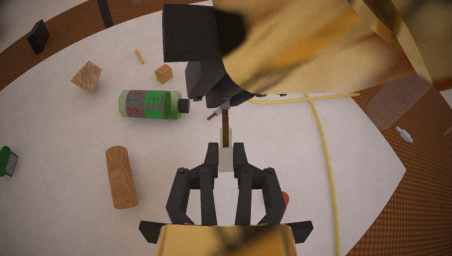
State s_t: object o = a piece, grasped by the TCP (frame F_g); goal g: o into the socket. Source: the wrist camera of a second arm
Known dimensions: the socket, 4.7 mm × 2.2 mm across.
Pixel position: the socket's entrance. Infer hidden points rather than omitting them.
(225, 128)

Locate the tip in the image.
(225, 128)

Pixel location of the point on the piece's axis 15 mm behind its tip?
(224, 106)

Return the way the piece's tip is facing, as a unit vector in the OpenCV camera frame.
[0.03, 0.95, 0.30]

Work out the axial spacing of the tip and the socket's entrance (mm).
2.3 mm

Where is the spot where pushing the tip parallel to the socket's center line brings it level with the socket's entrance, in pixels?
(225, 131)
